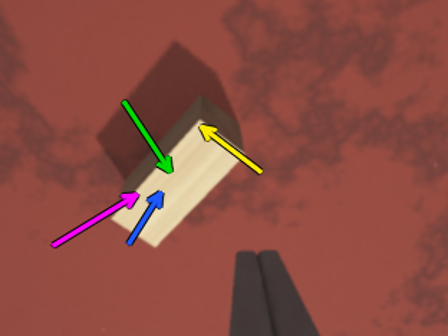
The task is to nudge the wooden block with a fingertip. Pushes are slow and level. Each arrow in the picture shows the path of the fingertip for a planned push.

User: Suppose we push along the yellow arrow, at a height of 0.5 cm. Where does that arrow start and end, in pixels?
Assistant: From [260, 171] to [202, 127]

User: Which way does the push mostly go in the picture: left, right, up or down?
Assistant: left

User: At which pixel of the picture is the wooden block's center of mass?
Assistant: [178, 169]

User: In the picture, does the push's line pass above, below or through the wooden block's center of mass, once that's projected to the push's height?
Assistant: Above it

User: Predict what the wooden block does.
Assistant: It slides, and turns counterclockwise by about 40° (seen from above).
